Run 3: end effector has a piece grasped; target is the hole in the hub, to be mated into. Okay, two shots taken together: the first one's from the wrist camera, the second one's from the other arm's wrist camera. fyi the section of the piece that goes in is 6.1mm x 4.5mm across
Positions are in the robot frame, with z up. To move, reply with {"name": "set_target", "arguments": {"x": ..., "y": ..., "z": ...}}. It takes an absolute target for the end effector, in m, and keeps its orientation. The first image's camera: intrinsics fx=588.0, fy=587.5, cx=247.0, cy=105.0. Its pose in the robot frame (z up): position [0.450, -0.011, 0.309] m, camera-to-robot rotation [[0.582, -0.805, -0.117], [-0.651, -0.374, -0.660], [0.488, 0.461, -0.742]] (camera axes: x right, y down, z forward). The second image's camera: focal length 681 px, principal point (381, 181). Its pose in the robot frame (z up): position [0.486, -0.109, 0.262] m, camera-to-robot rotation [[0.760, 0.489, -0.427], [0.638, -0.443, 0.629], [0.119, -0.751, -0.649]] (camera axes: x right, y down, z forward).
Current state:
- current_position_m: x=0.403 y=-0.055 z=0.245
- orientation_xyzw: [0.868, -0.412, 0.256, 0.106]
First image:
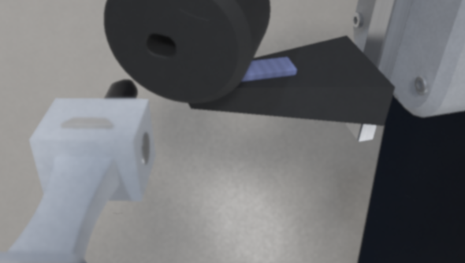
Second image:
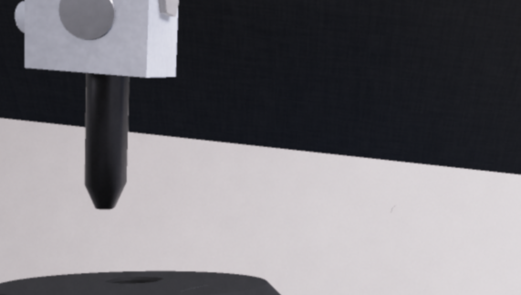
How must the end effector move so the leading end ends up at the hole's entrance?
{"name": "set_target", "arguments": {"x": 0.414, "y": -0.058, "z": 0.242}}
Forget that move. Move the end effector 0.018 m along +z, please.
{"name": "set_target", "arguments": {"x": 0.403, "y": -0.055, "z": 0.263}}
